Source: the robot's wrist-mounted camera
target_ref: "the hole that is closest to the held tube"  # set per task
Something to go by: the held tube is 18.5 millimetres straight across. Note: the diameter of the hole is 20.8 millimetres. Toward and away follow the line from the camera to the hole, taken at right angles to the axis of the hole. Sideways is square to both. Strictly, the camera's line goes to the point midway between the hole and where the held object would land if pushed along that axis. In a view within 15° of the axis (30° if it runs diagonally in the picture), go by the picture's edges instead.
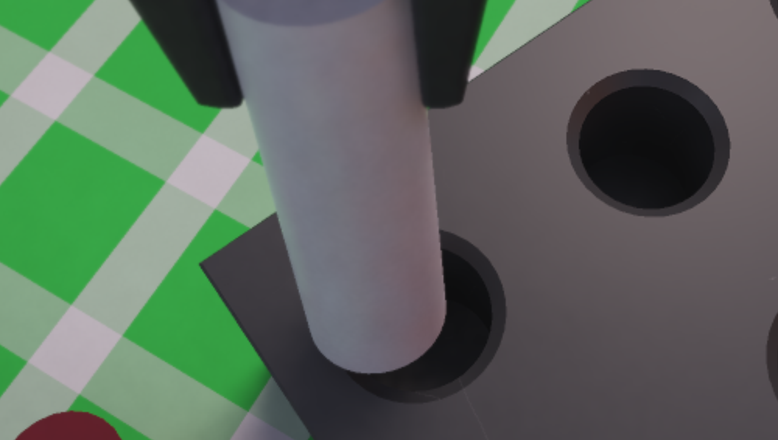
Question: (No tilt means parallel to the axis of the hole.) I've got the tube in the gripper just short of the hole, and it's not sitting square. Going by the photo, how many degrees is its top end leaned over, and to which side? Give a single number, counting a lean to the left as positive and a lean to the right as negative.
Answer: -6°
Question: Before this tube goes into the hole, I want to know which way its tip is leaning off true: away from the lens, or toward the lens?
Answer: Toward the lens
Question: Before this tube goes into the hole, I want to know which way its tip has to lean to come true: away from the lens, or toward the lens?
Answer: Away from the lens
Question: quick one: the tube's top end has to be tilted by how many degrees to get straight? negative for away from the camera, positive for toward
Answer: +14°
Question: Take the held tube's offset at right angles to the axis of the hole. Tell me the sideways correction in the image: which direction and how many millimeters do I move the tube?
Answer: Right, 5.1 mm
